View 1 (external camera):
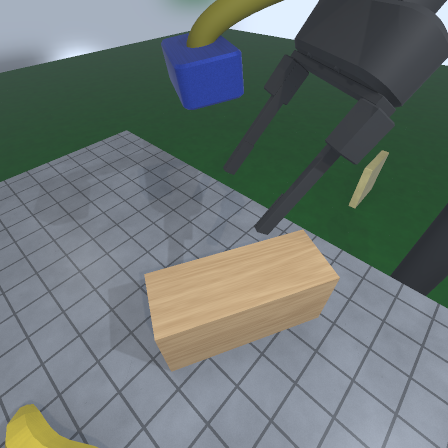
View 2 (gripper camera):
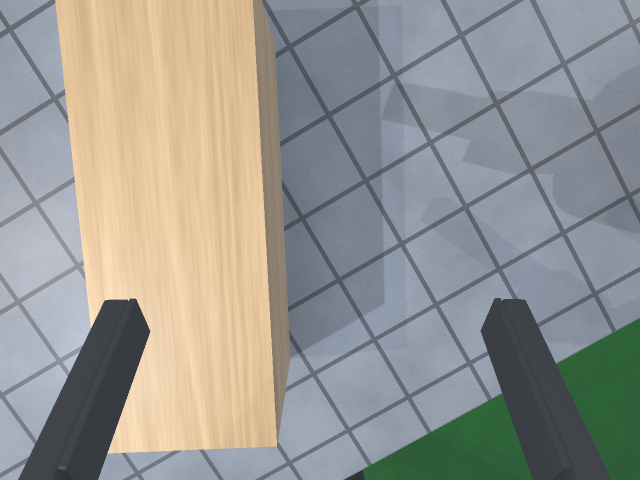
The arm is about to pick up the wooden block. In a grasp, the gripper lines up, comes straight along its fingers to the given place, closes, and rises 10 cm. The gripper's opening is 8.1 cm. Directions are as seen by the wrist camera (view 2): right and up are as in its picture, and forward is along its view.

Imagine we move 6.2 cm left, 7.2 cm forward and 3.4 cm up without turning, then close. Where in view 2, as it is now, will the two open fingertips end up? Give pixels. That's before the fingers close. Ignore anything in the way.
(64, 198) and (264, 198)

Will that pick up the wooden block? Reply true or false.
false
